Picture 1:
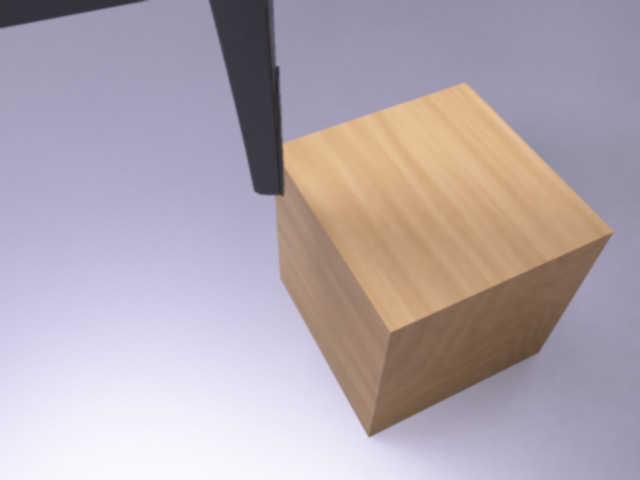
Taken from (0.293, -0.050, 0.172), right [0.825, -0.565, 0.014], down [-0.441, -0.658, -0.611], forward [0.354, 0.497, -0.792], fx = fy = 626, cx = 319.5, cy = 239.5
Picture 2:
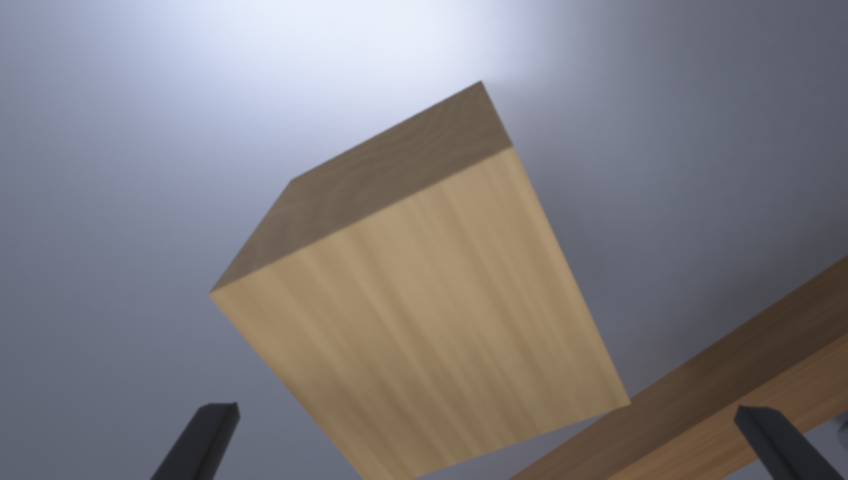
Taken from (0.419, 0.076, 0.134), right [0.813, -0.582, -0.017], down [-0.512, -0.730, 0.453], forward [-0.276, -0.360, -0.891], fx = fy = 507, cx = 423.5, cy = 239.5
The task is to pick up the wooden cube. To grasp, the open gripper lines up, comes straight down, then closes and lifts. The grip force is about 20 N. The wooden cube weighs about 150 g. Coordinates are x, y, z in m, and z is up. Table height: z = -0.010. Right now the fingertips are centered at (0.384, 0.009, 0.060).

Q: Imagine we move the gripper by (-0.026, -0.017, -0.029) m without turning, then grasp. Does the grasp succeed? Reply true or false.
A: false

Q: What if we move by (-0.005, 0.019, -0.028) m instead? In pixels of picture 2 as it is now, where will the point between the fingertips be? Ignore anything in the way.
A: (412, 282)

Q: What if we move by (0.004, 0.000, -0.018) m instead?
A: (493, 341)

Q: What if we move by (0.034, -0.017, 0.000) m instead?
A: (686, 391)
